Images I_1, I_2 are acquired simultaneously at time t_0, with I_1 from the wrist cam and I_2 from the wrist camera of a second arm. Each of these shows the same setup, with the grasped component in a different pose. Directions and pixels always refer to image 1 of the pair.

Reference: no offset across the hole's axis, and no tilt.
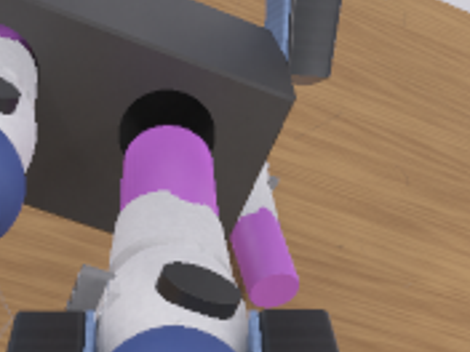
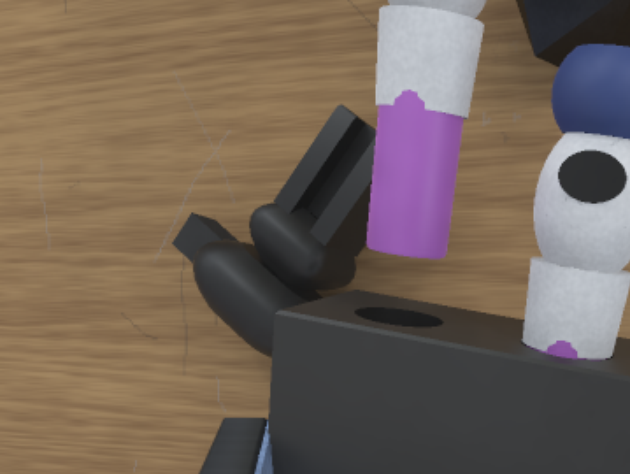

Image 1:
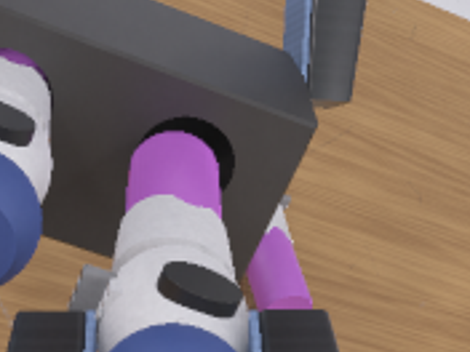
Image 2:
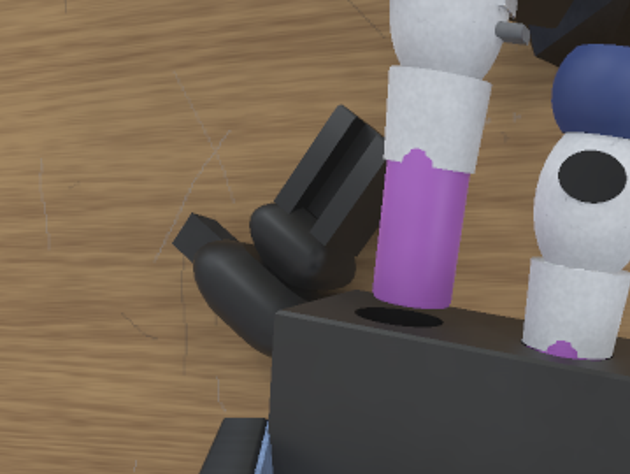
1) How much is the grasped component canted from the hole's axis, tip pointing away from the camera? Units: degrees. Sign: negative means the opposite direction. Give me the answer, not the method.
1

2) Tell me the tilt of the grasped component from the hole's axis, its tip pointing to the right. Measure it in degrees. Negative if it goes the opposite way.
1

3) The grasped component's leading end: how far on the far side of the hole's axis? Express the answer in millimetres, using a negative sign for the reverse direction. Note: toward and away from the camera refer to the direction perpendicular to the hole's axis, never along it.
0
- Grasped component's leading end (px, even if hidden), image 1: (173, 171)
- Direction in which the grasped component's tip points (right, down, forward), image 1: [0.00, -0.55, 0.84]
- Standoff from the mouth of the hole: 3 mm

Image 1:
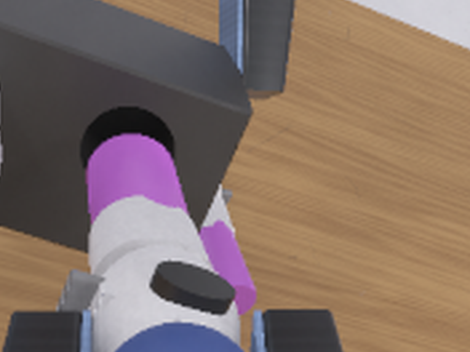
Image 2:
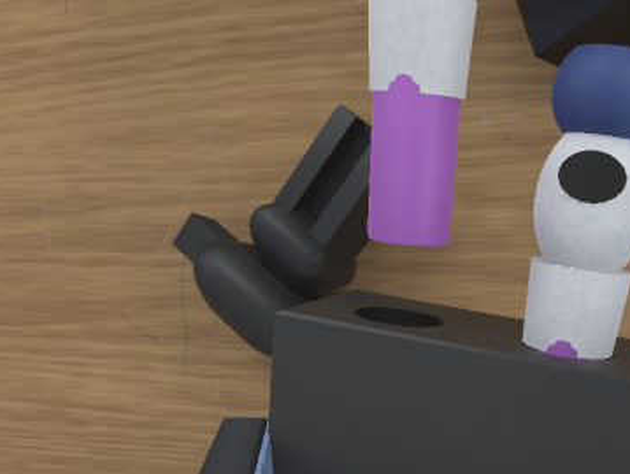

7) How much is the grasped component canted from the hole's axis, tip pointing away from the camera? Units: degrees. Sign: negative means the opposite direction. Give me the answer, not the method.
1

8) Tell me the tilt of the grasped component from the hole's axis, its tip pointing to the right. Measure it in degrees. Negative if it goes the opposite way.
-3

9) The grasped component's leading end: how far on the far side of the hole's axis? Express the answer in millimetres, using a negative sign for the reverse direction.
-2
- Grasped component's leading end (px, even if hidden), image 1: (129, 174)
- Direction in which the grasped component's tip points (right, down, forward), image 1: [-0.12, -0.54, 0.83]
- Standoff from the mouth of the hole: 12 mm

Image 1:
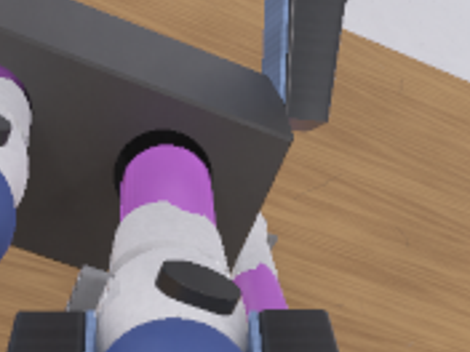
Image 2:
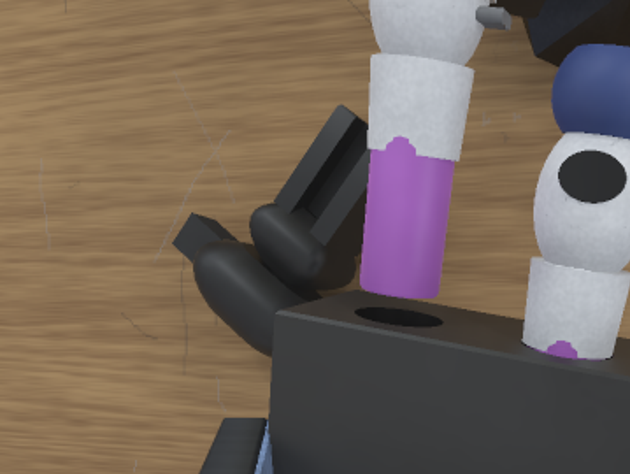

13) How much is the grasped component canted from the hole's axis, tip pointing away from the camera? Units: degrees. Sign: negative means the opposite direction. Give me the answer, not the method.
0

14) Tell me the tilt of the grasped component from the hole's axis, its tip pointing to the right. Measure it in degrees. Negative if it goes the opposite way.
0

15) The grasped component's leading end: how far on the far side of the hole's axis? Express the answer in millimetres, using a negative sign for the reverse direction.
0
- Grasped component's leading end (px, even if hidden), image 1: (166, 186)
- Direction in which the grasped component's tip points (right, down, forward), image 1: [-0.02, -0.51, 0.86]
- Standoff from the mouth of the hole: 4 mm

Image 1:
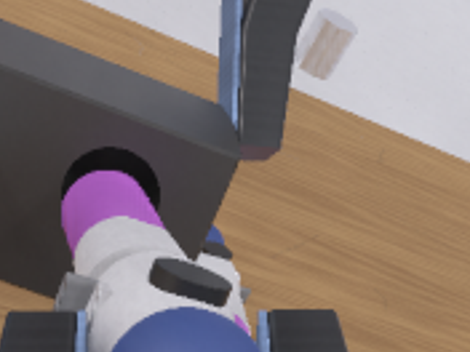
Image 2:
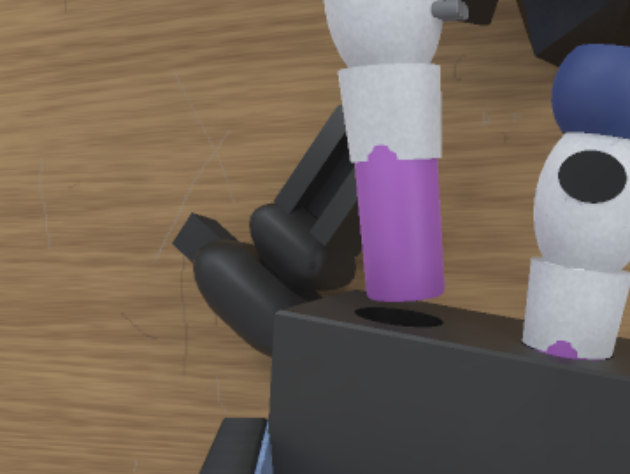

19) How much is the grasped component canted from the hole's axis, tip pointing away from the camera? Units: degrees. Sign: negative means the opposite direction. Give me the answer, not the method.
2

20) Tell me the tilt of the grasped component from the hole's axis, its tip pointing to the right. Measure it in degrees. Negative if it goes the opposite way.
-11

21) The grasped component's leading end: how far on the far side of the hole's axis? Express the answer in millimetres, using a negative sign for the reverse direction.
1
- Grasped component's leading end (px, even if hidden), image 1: (104, 211)
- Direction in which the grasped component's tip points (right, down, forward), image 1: [-0.20, -0.43, 0.88]
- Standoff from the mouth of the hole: 3 mm

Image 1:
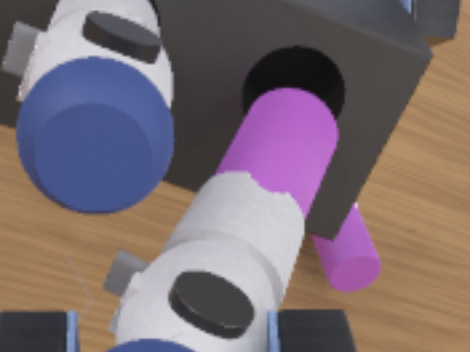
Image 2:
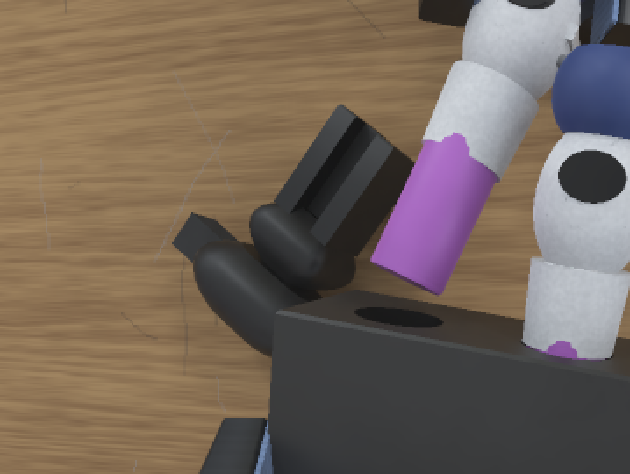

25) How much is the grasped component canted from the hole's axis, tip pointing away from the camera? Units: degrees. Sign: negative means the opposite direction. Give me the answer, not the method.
-4

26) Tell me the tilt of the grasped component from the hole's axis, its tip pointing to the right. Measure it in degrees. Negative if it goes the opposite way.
22

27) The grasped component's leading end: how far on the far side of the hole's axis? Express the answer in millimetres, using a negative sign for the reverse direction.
2
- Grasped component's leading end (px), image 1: (292, 127)
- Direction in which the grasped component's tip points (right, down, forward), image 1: [0.32, -0.66, 0.68]
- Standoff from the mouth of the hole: 6 mm
